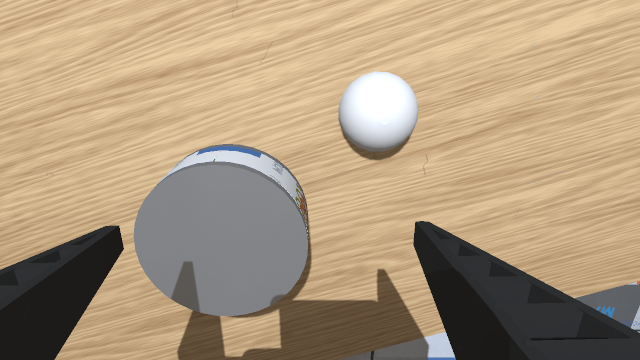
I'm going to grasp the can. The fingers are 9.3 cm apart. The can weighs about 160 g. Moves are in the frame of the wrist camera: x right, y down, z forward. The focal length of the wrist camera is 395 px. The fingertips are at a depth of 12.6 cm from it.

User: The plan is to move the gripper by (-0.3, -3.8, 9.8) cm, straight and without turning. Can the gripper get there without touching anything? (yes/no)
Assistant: no

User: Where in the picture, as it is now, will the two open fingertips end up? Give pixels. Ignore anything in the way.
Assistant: (203, 145) and (367, 144)

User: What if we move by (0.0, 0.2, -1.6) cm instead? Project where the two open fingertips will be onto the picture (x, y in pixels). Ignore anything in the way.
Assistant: (91, 252) and (428, 247)

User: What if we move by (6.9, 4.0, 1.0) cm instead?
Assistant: (337, 348) and (604, 342)

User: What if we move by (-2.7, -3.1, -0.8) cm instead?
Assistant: (14, 135) and (330, 133)
